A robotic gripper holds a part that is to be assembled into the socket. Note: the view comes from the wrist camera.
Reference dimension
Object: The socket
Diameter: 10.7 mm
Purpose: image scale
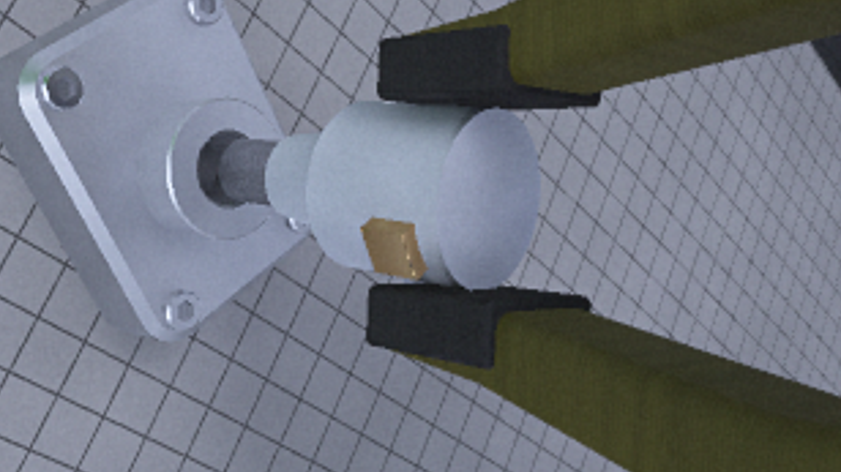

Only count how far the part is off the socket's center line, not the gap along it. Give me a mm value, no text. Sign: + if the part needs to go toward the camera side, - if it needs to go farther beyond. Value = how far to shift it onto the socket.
1.5
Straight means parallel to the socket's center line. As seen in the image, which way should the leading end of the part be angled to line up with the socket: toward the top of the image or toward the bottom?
bottom
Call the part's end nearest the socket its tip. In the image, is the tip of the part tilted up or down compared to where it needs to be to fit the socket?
up
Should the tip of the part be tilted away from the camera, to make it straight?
Yes
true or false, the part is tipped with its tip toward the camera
true
